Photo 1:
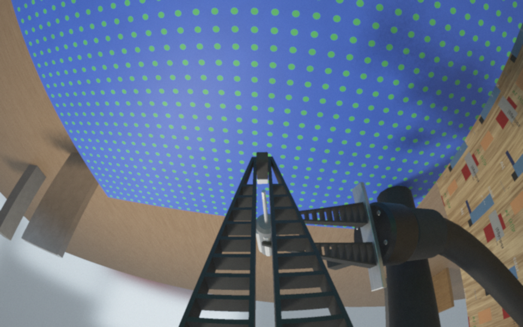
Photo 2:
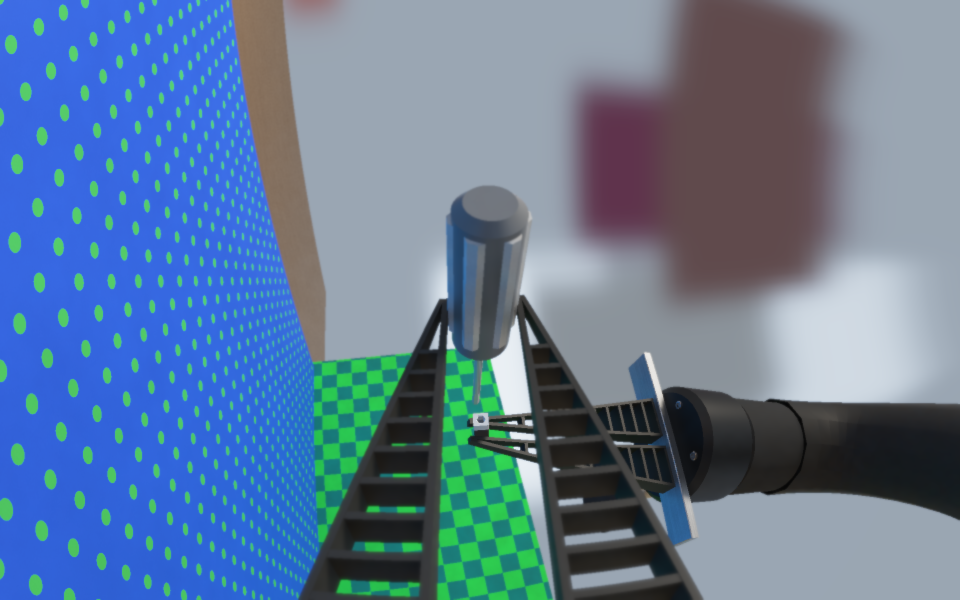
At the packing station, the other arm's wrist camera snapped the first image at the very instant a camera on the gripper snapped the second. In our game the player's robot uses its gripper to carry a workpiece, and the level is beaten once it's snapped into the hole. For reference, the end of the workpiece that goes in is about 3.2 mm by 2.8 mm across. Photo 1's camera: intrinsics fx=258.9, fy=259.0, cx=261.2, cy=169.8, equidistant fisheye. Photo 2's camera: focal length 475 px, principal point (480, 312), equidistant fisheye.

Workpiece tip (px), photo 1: (263, 191)
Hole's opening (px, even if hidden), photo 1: (262, 178)
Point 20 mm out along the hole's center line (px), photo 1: (262, 194)
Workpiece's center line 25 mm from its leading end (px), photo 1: (265, 208)
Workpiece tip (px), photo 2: (475, 401)
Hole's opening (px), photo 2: (480, 419)
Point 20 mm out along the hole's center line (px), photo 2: (479, 399)
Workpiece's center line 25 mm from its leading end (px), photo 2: (477, 373)
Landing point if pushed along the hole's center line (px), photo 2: (476, 420)
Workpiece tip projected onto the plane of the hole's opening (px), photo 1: (263, 176)
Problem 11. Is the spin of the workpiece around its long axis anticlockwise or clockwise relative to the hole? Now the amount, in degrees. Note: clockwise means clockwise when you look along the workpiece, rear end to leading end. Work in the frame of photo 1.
Unclear from this view: probably between 8.0° clockwise and 31.0° anticlockwise. I'd look again from closer, or from another side.
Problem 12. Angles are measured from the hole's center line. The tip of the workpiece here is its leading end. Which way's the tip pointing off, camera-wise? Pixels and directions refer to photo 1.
Away from the camera.
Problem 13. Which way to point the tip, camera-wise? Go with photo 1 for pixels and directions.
Toward the camera.
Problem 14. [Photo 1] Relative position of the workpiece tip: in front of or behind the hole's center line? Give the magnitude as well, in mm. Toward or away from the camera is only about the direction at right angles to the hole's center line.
1.8 mm behind
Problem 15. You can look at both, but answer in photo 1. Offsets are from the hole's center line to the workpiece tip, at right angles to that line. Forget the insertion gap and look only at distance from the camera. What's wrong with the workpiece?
Too far from the camera.
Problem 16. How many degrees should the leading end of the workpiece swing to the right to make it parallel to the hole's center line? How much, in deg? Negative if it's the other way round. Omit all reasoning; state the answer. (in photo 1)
+2.7
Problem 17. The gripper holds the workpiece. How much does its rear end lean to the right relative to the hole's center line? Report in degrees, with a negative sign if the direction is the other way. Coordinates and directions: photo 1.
+2.7
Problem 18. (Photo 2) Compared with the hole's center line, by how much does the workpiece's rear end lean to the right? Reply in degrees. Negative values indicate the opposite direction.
+3.7
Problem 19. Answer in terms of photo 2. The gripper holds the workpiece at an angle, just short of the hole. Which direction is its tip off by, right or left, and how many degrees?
Left, 3.7 degrees
